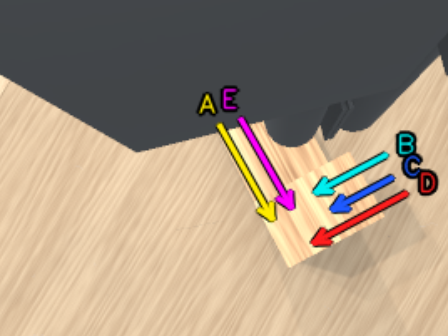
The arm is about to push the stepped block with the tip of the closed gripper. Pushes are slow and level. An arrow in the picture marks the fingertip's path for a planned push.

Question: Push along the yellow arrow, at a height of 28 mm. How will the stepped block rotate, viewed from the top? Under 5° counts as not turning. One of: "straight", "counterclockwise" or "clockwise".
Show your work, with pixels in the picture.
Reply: The push goes from (219, 125) to (272, 218).
In the picture, it goes mostly down.
The center of mass is at (302, 196).
The push's line passes left of the center of mass.
Pushing down, left of the center of mass, turns it counterclockwise.
Answer: counterclockwise
